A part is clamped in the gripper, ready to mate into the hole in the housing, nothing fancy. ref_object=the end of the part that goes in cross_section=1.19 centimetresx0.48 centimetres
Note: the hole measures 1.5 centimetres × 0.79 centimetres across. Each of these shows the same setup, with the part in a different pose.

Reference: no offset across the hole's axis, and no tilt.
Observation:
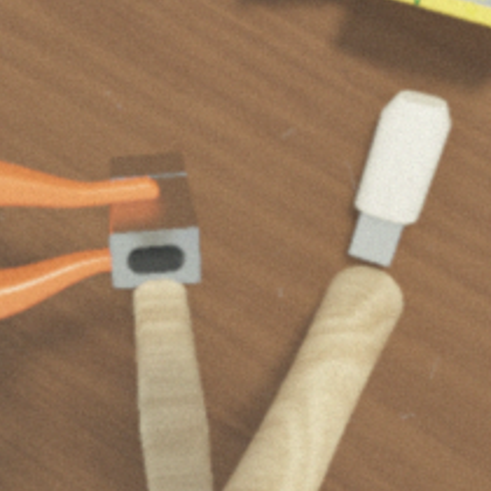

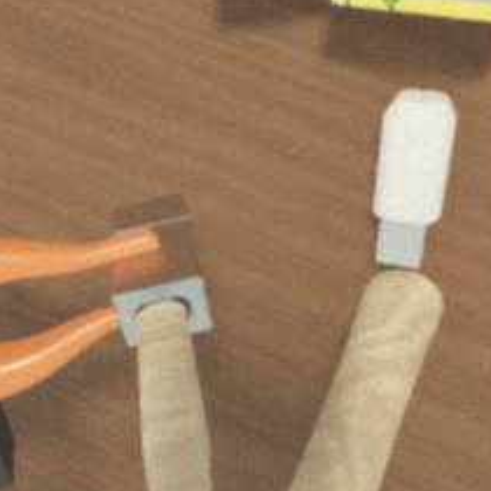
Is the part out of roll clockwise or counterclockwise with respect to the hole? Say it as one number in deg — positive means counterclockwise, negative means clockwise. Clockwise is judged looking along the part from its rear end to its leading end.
0
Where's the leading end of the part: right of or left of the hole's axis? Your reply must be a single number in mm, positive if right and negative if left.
-0.5
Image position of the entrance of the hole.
(163, 313)

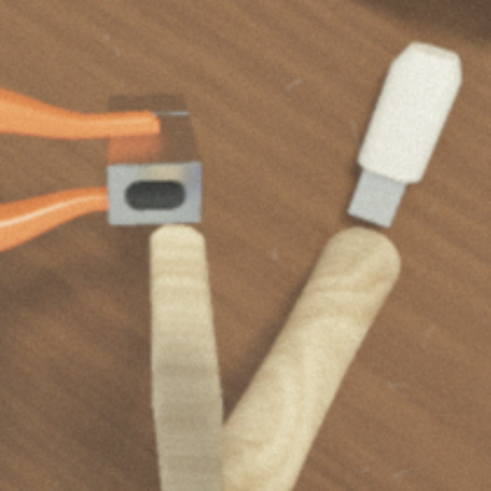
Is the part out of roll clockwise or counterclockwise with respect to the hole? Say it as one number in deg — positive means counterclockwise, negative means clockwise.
-5
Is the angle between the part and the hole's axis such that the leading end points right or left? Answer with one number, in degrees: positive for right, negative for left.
3
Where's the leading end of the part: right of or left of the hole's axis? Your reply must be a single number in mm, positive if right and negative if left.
3.8
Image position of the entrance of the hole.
(155, 195)

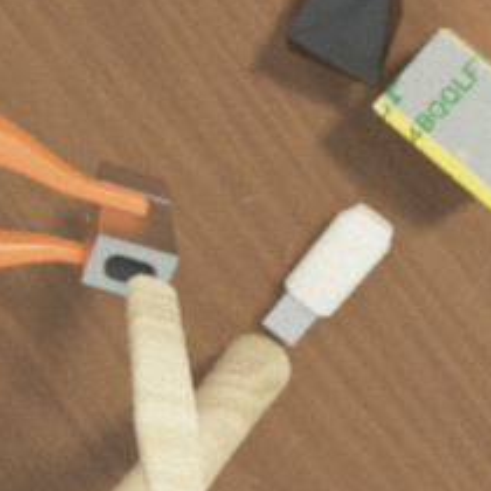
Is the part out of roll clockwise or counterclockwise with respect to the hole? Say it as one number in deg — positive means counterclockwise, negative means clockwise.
1
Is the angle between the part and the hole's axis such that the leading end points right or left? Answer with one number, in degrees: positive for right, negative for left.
-1
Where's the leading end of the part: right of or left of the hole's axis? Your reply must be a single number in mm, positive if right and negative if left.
4.8
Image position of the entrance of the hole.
(130, 271)

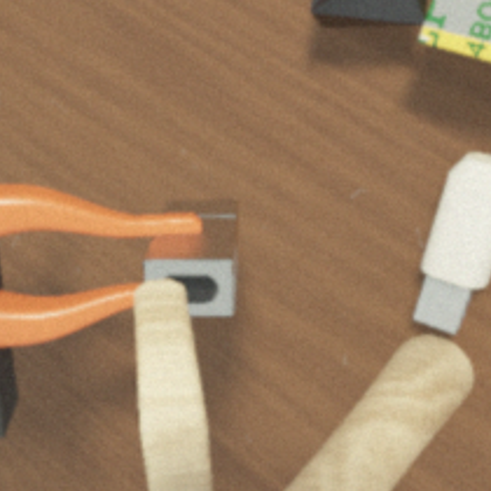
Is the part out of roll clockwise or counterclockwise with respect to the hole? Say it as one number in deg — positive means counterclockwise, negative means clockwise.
0
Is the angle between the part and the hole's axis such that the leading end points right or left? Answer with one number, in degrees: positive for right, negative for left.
-11
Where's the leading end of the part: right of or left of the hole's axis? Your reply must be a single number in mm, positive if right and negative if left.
-7.3
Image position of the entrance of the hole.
(188, 289)

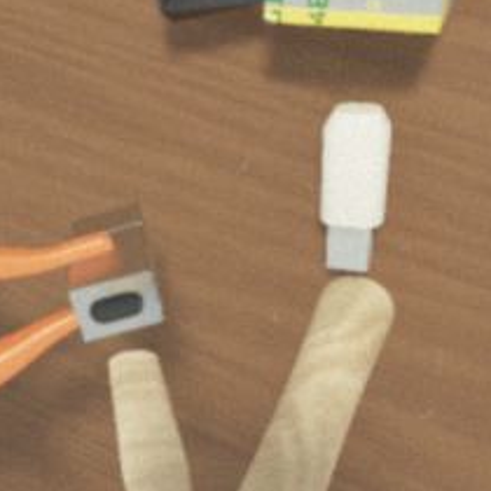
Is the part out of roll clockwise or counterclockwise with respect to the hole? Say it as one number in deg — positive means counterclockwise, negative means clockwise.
-11
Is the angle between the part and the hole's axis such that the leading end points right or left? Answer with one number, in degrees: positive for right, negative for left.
-2
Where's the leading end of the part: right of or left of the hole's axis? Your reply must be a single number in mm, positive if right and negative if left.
3.1
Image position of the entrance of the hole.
(116, 307)

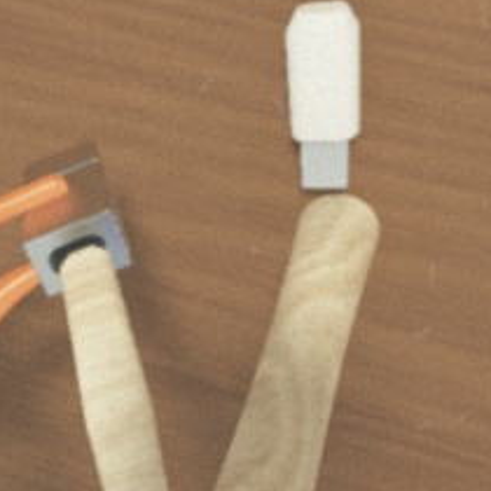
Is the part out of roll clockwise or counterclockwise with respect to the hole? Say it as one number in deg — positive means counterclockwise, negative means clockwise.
-1
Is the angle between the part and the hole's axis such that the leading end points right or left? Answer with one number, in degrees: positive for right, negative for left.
-2
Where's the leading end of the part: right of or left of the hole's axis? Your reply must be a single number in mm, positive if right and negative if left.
1.2
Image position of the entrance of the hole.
(78, 255)

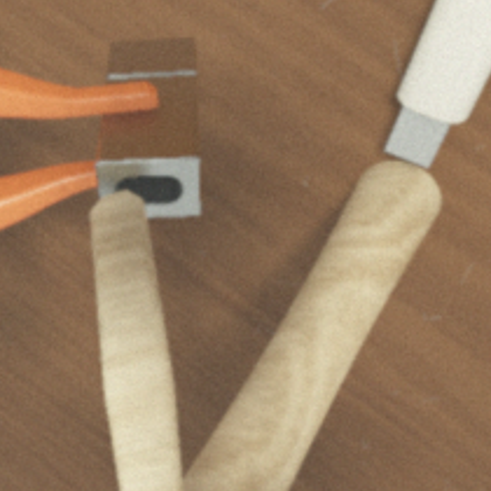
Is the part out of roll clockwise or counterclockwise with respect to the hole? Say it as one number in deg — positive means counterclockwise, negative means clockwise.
11
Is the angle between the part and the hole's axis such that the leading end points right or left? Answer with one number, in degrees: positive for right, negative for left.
-7
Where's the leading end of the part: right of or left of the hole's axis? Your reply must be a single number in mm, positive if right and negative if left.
-7.1
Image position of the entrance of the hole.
(149, 190)
